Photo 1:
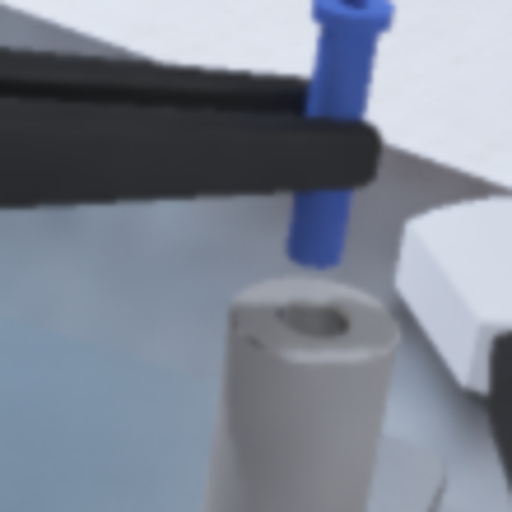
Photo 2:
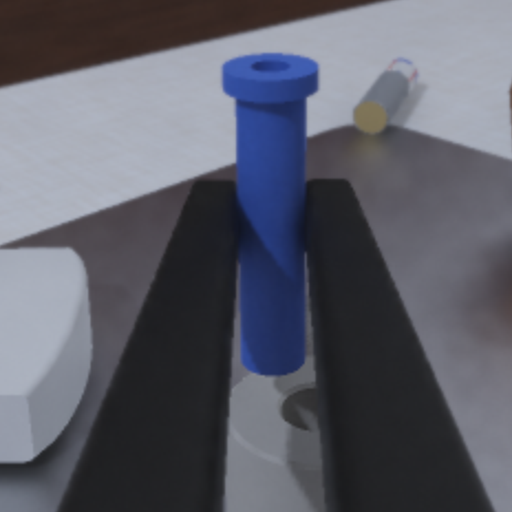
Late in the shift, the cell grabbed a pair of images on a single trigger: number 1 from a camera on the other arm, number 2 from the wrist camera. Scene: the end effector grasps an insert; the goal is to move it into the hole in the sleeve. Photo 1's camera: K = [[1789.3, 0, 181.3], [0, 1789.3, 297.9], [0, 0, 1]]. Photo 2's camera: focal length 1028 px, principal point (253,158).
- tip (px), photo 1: (313,255)
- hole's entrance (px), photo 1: (315,317)
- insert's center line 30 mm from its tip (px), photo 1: (353,3)
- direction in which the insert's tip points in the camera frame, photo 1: [-0.10, 0.87, 0.49]
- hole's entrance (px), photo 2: (319,406)
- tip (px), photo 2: (273,358)
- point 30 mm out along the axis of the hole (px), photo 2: (322,126)
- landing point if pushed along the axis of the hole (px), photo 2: (273,404)
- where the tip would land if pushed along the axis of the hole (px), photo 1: (306,297)

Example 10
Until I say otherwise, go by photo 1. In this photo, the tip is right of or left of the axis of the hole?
left

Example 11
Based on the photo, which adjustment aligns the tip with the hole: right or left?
right

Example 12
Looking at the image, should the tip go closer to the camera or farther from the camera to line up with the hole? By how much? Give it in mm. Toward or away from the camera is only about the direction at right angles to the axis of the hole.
closer, 4 mm

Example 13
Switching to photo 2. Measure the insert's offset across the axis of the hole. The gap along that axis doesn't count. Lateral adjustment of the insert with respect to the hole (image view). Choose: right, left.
Right
